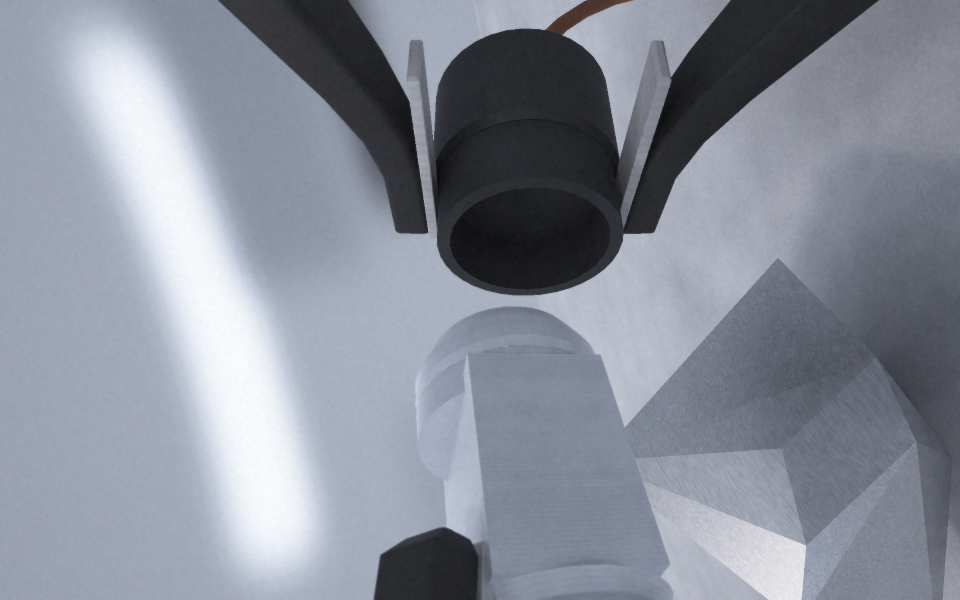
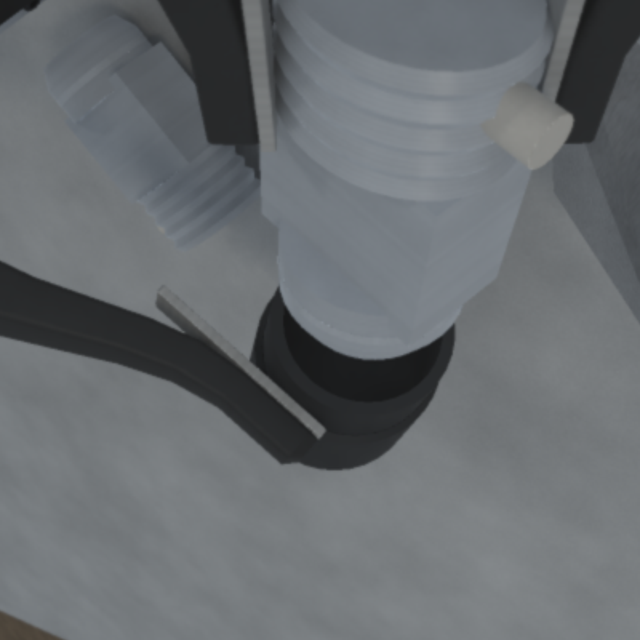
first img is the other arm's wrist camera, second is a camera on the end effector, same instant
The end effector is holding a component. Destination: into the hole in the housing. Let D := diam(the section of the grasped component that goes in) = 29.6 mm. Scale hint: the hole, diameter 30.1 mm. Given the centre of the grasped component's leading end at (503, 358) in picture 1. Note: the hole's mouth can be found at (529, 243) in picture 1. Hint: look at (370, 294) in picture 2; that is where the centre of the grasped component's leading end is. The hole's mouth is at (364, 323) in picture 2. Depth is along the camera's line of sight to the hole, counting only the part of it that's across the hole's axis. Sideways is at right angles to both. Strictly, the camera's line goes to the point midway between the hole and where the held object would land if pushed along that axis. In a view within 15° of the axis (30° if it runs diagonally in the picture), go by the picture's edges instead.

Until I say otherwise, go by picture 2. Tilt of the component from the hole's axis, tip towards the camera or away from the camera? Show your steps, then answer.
Tip at (370, 294)
50 mm back along its center line: (403, 57)
If it were straight, that would be at (452, 131)
The difference has a component of 51.7 px away from the camera
At about 6.94 px/mm, that's 51.7 / 6.94 = 7.4 mm
Its back end leans asin(7.4 / 50) = 9° that way, so its tip points towards the camera
Answer: towards
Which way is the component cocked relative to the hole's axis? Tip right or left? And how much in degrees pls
11° right
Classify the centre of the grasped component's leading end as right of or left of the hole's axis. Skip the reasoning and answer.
left
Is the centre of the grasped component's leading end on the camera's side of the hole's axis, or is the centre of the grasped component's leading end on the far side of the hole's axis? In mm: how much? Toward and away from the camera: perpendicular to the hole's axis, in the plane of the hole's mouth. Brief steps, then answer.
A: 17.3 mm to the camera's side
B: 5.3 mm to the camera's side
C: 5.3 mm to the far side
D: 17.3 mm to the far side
Picture 2: tip at (370, 294), hole at (364, 323)
Picture 1: tip at (503, 358), hole at (529, 243)
Let g be the gap along the axis, d the offset away from picture 2's camera, and s the offset to the right in picture 2
s ≈ -1.3 mm
In picture 2 it looks 4.6 mm out along the axis: 0.39 g + 0.92 d + 0.01 s = 4.6
In picture 1 it looks 18.7 mm out along the axis: 0.78 g - 0.09 d + 0.62 s = 18.7
Solving: g = 24.4 mm, d = -5.3 mm
Answer: B
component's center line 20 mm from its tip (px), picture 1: (521, 463)
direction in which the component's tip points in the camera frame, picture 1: [-0.12, -0.70, 0.70]
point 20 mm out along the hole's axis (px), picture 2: (385, 281)
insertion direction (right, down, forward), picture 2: [-0.18, 0.40, 0.90]
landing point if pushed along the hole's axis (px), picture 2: (345, 344)
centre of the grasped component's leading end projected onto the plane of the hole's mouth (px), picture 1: (500, 244)
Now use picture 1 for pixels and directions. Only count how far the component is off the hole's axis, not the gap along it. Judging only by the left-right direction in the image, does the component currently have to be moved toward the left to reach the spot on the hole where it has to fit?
No
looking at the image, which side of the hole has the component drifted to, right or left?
left
